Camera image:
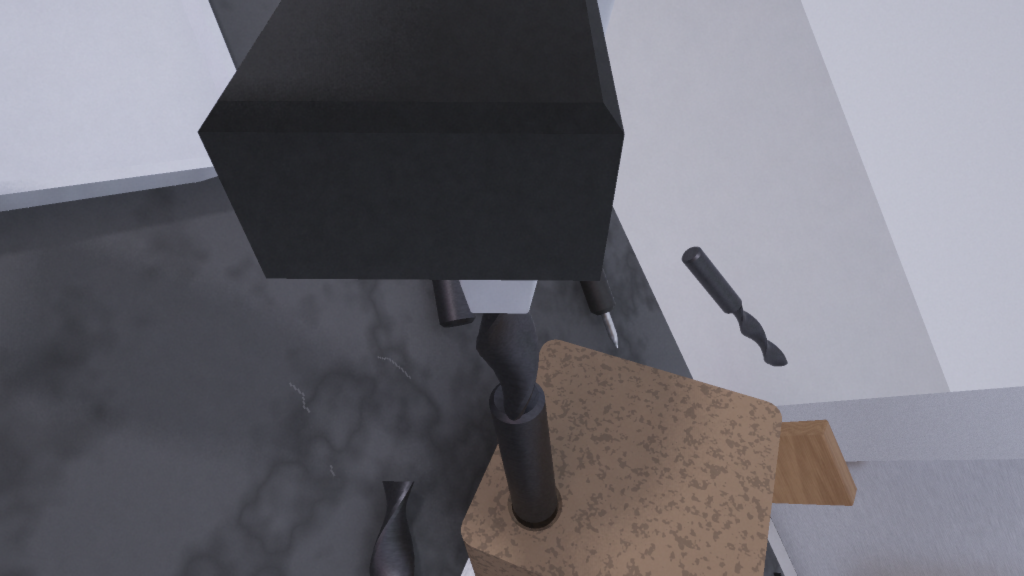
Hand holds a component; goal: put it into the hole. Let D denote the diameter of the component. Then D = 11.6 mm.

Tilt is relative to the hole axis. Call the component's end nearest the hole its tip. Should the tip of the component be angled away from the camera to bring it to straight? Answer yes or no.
yes
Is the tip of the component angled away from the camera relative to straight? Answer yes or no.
no
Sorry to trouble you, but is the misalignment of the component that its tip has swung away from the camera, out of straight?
No
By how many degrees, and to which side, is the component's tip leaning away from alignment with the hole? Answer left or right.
3 degrees, right
